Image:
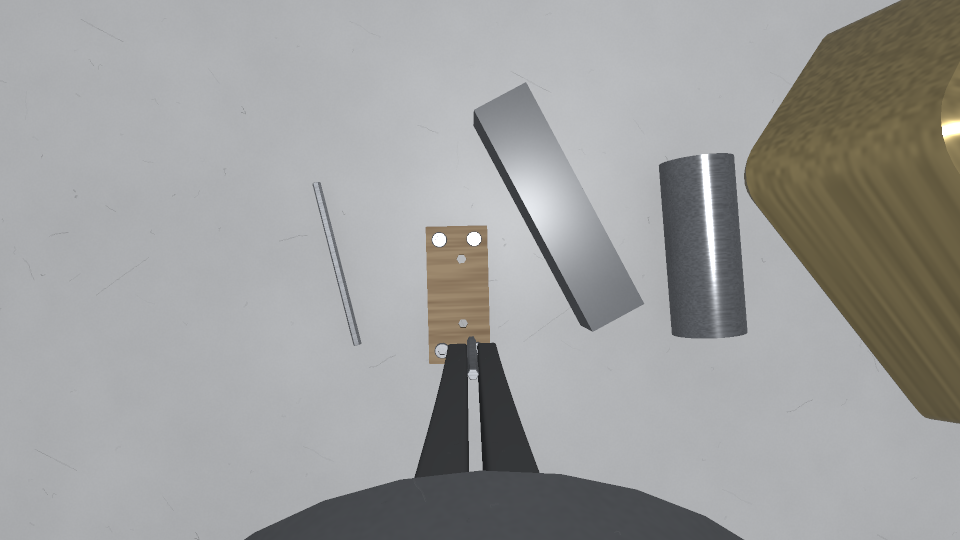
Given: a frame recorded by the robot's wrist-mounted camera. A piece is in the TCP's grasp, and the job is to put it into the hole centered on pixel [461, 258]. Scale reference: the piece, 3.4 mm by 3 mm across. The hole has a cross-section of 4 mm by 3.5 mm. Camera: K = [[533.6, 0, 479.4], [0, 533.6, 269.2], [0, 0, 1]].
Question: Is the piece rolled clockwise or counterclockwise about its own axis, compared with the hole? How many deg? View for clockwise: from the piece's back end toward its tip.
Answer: Hard to tell from this view: somewhere between 4° clockwise and 25° counterclockwise. A closer look or another angle would help.

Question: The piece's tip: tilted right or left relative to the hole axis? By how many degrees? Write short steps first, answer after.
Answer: Tip at (471, 339)
50 mm back along its center line: (472, 362)
If it were straight, that would be at (472, 362)
The difference has a component of 0.0 px left
At about 3.21 px/mm, that's 0.0 / 3.21 = 0.0 mm
Its back end leans asin(0.0 / 50) = 0° that way
Answer: 0°

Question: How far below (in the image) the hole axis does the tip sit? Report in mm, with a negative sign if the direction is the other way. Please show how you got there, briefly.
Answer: Tip at (471, 339), hole at (461, 258)
Gap along the axis ≈ 1.5 mm
Pushed straight in, it lands at (471, 339)
Its miss has a component of 80.4 px down in the image
Scale that way ≈ 2.45 px/mm
Offset = 80.4 / 2.45 = 32.8 mm
Answer: 32.8

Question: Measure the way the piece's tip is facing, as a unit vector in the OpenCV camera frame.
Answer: [-0.02, -0.01, 1.00]

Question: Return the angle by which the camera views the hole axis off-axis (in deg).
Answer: 1
